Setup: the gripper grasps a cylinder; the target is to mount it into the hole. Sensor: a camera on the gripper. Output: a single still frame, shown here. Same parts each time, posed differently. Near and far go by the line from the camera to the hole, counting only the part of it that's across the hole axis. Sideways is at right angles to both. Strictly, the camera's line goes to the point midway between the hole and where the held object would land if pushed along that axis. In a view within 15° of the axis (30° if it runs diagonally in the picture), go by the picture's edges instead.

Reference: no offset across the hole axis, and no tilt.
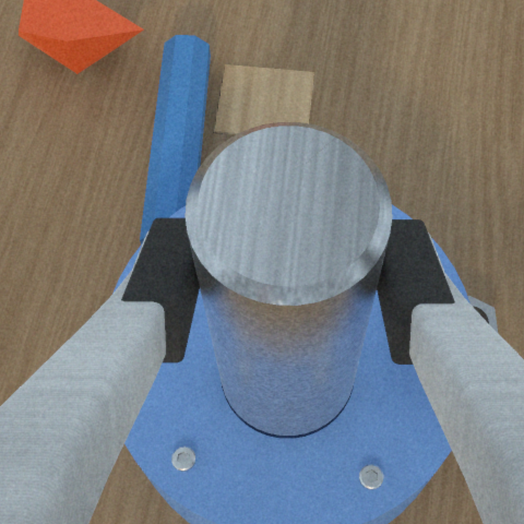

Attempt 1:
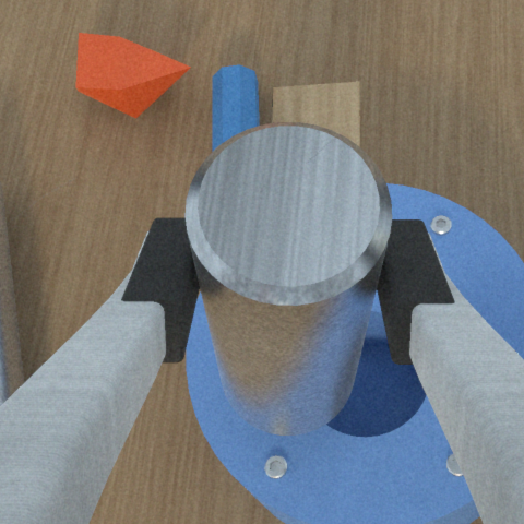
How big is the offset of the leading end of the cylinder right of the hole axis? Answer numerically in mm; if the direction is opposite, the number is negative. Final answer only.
-16.4
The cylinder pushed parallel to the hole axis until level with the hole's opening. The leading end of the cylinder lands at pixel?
(293, 383)
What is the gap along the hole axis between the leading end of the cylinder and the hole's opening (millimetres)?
9.5

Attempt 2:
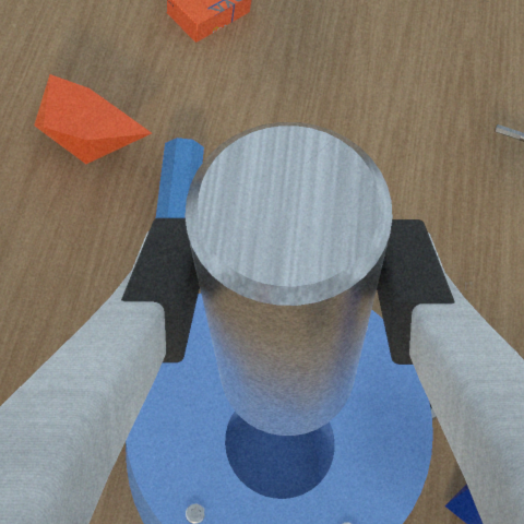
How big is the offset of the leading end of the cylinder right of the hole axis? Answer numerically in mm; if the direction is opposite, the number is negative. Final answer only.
-5.8
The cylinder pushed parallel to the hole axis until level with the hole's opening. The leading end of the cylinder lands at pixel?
(261, 432)
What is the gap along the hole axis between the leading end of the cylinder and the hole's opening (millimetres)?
50.2

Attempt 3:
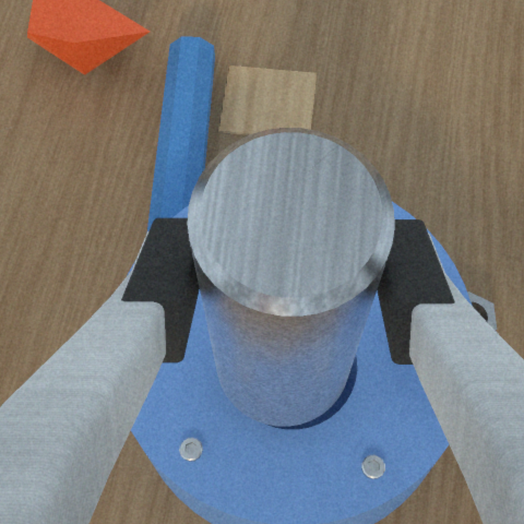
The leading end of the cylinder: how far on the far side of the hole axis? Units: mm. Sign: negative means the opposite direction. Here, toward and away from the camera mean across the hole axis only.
-0.7
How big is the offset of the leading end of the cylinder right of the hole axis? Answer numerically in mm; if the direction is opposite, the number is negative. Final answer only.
-2.0
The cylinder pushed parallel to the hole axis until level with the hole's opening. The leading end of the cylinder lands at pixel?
(283, 367)
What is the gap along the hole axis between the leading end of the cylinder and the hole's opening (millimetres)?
4.5

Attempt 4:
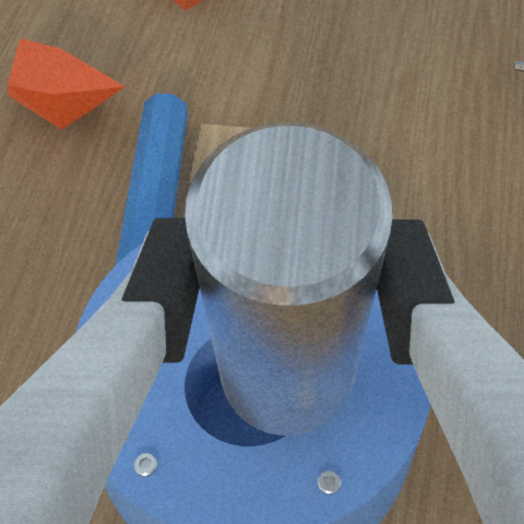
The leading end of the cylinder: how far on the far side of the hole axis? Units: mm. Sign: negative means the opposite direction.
-0.7
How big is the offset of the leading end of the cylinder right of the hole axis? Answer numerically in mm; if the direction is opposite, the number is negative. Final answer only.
8.7
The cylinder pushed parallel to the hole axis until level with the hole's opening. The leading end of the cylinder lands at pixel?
(287, 385)
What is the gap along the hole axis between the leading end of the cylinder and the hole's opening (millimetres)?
7.9

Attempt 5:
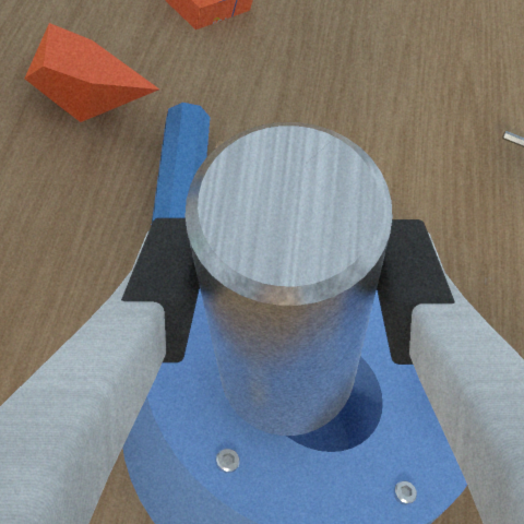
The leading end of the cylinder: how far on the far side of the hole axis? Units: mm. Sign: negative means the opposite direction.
-4.7
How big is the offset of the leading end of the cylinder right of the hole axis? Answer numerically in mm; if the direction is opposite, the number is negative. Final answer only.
-8.9
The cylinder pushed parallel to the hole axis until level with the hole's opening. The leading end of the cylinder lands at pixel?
(279, 385)
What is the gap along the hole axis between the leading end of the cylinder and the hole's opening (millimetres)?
6.9

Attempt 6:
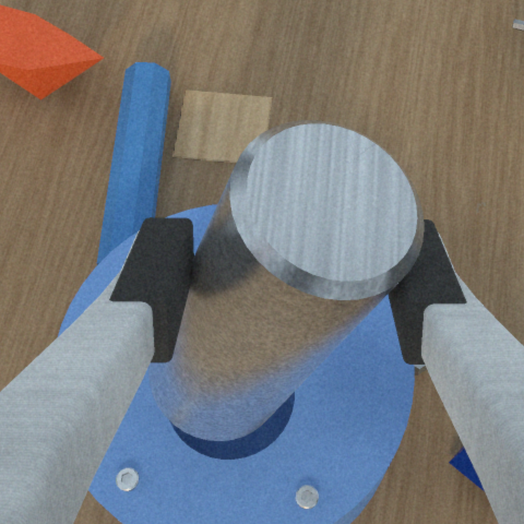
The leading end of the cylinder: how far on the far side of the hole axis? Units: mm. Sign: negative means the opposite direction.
1.2
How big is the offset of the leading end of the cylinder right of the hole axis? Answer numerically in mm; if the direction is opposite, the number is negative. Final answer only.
-2.5
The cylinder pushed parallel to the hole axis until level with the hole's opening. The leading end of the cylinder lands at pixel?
(218, 391)
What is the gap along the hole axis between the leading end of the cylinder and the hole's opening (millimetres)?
12.7
